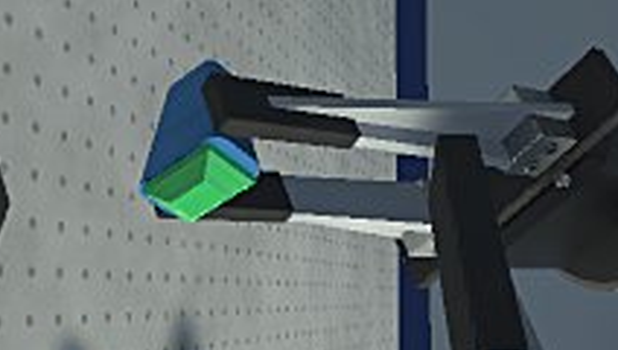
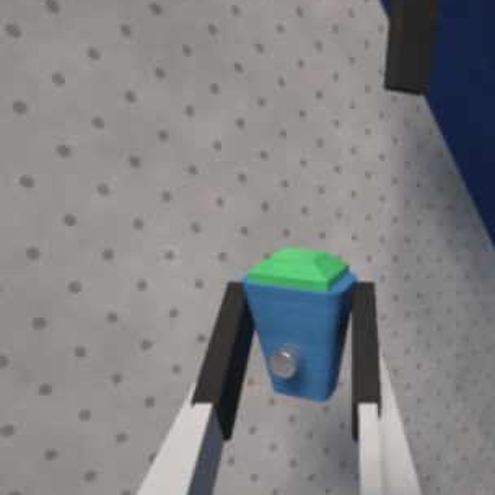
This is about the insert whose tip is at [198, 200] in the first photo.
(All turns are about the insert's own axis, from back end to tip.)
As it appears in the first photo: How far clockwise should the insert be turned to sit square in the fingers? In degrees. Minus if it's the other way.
-20
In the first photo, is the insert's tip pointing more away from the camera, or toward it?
toward
